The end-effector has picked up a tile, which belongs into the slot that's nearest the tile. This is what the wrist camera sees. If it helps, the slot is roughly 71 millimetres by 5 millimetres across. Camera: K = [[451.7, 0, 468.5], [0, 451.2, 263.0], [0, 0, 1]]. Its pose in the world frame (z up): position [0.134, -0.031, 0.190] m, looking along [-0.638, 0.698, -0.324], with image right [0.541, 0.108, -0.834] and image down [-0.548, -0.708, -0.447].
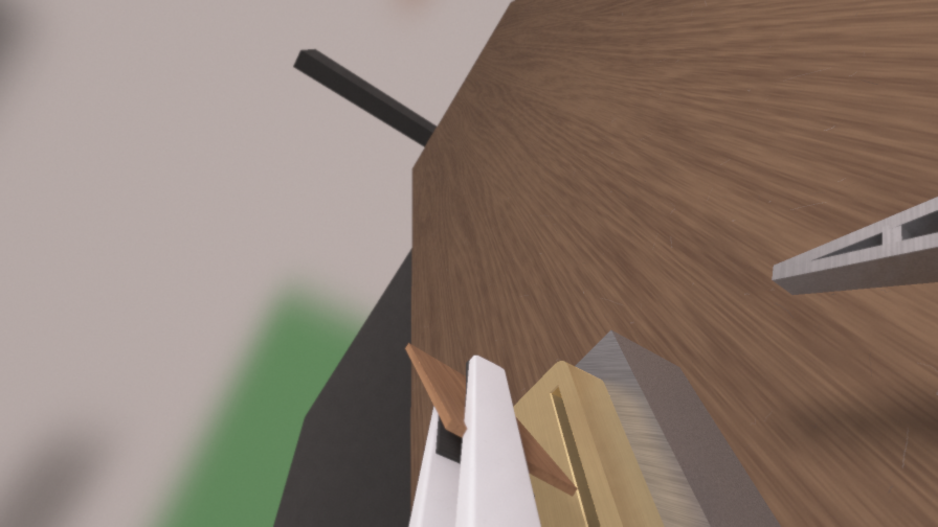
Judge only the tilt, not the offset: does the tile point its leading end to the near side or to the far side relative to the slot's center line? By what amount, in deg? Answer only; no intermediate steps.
1.5° to the far side
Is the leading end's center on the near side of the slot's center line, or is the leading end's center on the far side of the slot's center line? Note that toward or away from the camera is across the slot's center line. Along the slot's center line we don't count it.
far side
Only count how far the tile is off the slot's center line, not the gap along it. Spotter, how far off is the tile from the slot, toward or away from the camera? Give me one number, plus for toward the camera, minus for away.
-6.6 mm
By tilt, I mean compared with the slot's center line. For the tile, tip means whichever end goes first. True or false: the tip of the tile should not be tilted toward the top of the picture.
False
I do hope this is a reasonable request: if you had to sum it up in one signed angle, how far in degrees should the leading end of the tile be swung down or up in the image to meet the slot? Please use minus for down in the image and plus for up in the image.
+6.0°
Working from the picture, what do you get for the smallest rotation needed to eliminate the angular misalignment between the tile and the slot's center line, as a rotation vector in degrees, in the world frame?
[5, -4, 0]
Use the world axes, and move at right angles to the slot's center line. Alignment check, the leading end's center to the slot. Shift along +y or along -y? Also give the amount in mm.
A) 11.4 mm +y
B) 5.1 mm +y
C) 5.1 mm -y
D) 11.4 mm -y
C
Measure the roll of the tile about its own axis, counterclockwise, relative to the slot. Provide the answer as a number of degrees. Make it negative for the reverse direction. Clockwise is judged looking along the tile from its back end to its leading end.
26.6
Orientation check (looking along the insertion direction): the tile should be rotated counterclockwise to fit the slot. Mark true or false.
False
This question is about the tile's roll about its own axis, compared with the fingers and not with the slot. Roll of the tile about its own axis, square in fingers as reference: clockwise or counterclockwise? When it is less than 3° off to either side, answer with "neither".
counterclockwise
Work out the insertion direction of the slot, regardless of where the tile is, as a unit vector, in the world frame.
[0.00, 0.00, -1.00]
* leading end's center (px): (528,436)
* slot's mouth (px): (574,461)
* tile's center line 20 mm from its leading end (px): (486,412)
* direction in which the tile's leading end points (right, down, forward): [0.78, 0.54, 0.31]
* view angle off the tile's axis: 54.7°
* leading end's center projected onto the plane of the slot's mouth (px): (565,451)
